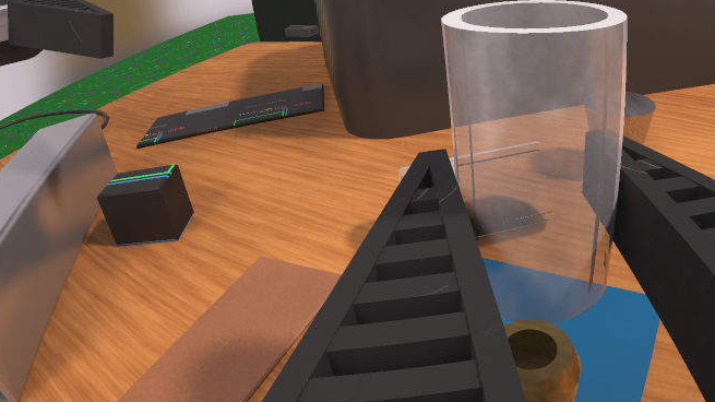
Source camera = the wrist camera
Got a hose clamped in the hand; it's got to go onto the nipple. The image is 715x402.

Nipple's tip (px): (530, 348)

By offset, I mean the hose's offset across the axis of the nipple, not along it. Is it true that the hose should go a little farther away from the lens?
No

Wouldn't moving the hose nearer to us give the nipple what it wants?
Yes
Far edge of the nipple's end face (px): (532, 319)
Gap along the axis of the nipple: 10.6 mm
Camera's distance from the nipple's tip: 7.9 cm
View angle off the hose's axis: 51°
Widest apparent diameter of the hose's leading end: 144 px
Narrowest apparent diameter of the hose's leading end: 91 px
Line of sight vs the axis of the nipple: 42°
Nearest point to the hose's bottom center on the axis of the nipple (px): (533, 296)

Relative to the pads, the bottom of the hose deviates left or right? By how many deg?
0°
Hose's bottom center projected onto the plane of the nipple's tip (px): (531, 326)
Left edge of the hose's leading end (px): (463, 271)
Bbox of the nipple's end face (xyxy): [487, 319, 572, 382]

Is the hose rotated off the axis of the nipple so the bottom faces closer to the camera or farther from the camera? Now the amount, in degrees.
1° closer
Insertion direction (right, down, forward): [0.13, 0.86, 0.49]
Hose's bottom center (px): (534, 274)
